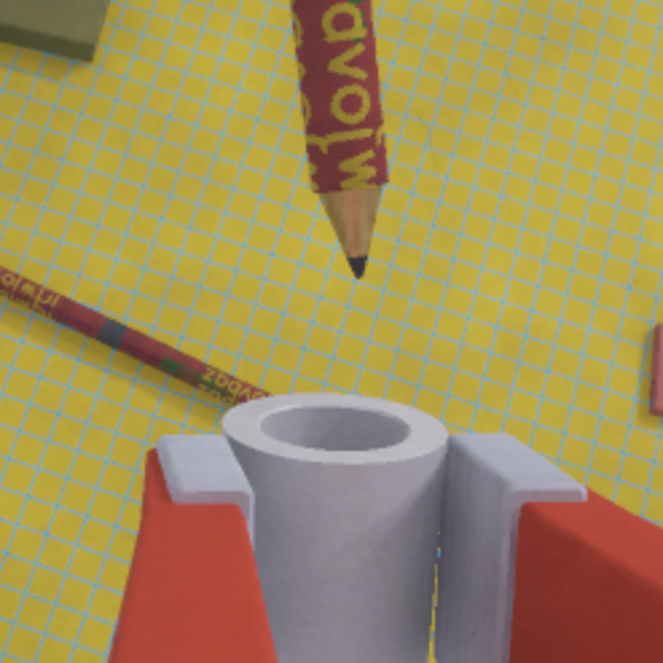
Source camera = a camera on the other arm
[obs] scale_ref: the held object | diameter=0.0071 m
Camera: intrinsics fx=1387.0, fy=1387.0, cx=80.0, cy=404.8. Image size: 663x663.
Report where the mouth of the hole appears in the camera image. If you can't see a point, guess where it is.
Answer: (333, 425)

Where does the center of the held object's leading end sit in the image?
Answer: (359, 277)

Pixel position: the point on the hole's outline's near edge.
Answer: (331, 449)

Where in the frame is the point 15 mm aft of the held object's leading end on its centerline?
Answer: (342, 116)

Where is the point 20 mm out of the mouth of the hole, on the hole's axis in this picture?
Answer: (345, 229)

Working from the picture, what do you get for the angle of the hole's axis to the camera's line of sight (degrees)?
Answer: 71.8

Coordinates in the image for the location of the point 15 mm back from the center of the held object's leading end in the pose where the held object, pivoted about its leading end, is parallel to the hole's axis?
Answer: (369, 115)

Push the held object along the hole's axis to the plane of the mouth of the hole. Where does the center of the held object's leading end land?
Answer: (349, 441)

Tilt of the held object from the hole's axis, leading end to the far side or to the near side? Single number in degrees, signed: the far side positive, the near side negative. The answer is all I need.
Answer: -3.0

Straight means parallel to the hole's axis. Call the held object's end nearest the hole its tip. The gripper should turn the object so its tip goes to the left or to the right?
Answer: So the tip goes to the left.

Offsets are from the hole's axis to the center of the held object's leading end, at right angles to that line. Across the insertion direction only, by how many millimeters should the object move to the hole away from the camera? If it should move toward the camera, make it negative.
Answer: +4.6 mm

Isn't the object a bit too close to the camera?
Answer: Yes

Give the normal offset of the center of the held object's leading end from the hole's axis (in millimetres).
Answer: 4.9
